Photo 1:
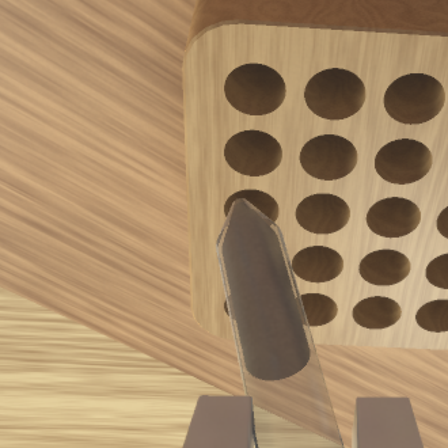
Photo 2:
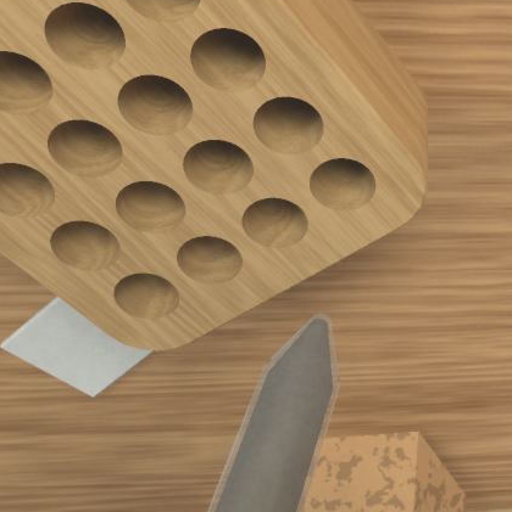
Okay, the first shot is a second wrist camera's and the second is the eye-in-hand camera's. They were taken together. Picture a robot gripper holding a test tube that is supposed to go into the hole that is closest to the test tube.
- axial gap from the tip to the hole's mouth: 35.4 mm
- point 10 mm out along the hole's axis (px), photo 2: x=337, y=217
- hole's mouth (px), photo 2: x=342, y=185
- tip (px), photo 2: x=321, y=319
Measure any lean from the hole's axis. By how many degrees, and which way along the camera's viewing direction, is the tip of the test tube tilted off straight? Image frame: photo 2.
10° toward the camera
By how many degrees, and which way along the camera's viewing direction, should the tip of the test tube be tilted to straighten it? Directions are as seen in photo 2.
10° away from the camera
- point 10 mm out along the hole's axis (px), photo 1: x=252, y=118
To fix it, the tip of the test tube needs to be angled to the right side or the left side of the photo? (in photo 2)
It needs to be angled to the left side.
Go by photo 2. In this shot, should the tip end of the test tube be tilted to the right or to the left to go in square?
It should be tilted to the left.
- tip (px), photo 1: x=240, y=204
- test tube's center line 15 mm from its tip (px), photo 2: x=290, y=410
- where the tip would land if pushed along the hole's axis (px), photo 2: x=344, y=182
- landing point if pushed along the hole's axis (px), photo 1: x=251, y=91
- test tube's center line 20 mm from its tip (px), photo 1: x=260, y=285
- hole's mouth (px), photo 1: x=255, y=90
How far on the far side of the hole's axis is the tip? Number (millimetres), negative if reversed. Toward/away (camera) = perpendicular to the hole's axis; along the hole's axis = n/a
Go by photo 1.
0.3
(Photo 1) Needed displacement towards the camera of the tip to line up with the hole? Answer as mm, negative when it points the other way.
0.3
